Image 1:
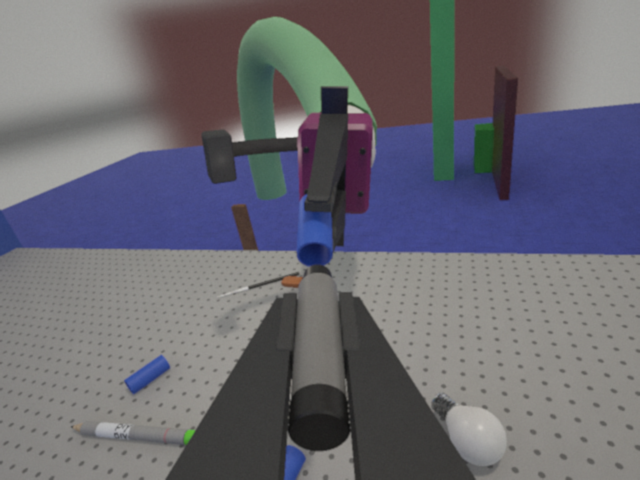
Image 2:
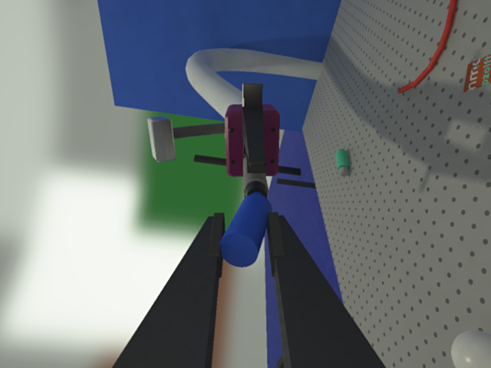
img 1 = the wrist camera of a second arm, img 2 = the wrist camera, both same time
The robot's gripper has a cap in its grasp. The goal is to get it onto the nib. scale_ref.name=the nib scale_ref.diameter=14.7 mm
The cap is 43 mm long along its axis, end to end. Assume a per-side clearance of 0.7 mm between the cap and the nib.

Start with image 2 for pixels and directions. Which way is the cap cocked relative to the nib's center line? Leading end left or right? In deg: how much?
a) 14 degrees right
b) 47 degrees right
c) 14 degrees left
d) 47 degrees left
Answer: a
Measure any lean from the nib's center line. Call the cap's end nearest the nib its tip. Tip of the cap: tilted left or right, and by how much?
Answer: Right by 14°
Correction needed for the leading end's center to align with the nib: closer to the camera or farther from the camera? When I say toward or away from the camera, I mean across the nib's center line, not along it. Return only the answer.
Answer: farther
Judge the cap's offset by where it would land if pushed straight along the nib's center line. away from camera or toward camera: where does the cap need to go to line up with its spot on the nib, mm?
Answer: away from camera, 1.5 mm
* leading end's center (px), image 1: (314, 255)
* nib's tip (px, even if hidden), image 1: (317, 269)
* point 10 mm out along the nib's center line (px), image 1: (317, 258)
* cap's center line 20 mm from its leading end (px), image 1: (314, 230)
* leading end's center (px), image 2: (256, 208)
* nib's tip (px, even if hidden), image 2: (257, 201)
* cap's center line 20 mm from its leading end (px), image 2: (249, 225)
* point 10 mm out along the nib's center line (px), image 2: (257, 208)
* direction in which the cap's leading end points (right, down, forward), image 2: [0.23, -0.38, 0.89]
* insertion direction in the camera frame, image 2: [-0.01, -0.39, 0.92]
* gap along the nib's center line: 11.9 mm
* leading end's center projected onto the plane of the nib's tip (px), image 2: (255, 199)
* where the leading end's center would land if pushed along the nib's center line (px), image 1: (314, 267)
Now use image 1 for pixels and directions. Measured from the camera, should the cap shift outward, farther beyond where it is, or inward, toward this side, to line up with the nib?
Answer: Outward
